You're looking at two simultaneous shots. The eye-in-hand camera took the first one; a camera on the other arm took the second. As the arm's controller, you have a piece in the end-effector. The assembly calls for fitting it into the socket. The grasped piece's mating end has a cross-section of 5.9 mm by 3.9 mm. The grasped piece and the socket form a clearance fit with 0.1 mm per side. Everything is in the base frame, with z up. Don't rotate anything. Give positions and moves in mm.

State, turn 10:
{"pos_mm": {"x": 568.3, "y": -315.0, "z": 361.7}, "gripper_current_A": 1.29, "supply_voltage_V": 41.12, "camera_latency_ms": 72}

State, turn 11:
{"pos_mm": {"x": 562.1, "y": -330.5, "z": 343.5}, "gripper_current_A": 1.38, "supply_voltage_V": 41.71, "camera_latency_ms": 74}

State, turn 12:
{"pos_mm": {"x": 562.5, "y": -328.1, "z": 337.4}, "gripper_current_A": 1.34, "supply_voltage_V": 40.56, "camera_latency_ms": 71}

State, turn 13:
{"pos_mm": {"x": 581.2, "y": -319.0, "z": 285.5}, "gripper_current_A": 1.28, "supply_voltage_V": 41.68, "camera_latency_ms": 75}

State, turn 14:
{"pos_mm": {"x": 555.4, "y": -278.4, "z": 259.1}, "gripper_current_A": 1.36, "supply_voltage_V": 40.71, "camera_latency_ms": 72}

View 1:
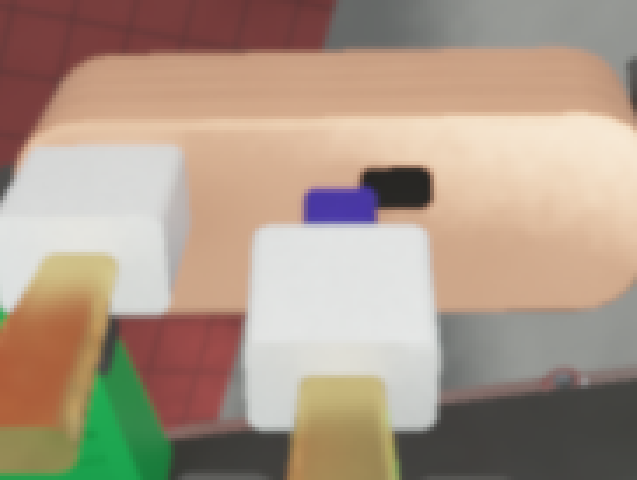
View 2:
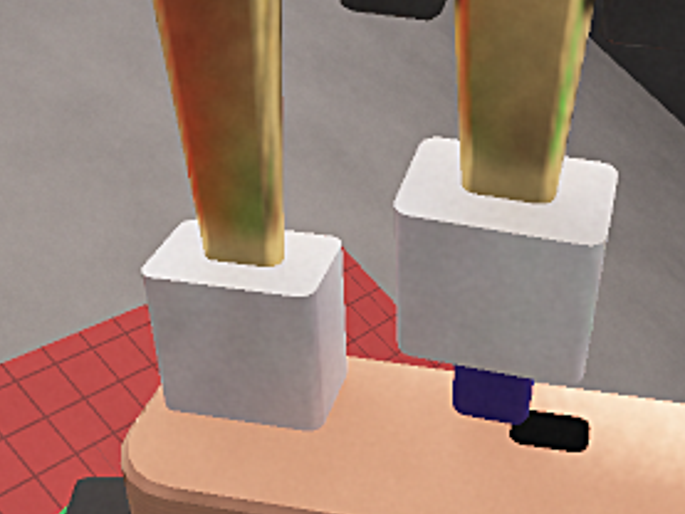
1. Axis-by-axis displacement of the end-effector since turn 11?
{"x": -6.7, "y": 52.1, "z": -84.4}

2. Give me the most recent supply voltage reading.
40.71 V
